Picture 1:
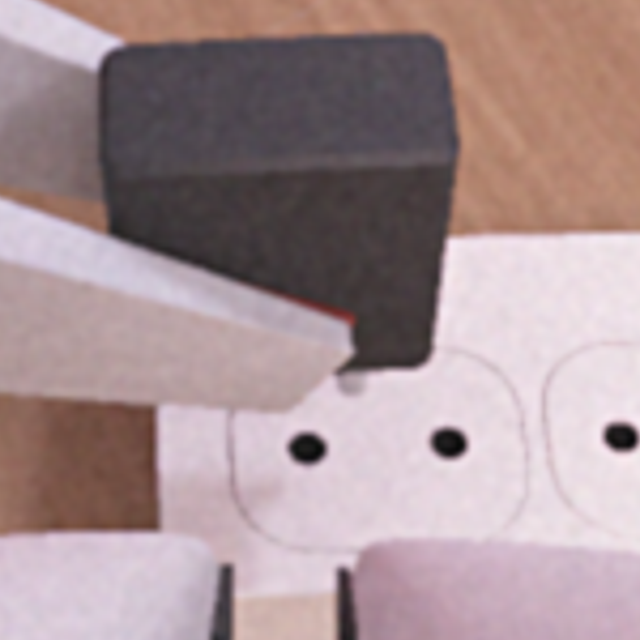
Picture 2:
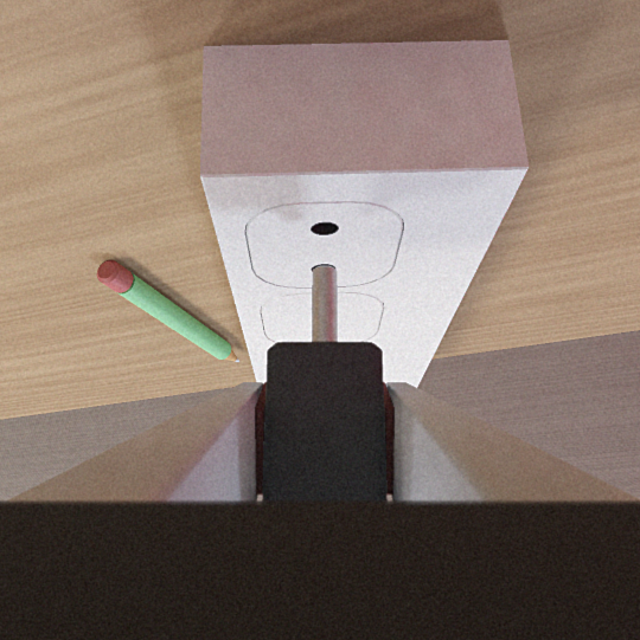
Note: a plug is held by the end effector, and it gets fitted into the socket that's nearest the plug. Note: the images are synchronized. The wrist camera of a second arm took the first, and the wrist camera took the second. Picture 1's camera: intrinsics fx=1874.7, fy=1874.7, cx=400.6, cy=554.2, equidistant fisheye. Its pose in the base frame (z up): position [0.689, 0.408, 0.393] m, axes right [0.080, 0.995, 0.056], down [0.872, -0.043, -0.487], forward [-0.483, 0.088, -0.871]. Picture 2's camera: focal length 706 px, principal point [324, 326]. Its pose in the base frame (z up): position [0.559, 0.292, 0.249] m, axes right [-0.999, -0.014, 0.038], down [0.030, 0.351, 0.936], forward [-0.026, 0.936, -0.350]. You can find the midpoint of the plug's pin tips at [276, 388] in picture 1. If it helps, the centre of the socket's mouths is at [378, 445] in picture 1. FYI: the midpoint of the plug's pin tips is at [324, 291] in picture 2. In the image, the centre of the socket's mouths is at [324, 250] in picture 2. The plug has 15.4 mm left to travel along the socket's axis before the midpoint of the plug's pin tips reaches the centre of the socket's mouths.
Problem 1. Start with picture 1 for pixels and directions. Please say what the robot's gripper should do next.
Swing the plug's rear end 2 deg away from the camera, pivoting on its tip. Move the plug 13.5 mm right and 1.9 mm away from the camera. Then guide it straight in.
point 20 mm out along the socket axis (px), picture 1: [385, 359]
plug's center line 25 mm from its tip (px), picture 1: [276, 273]
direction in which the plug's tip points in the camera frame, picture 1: [-0.05, 0.45, 0.89]
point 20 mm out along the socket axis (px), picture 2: [327, 338]
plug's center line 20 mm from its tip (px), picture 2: [324, 394]
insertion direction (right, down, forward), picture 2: [-0.04, -0.94, 0.35]
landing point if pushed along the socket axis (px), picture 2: [321, 218]
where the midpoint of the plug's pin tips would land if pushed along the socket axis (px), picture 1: [277, 453]
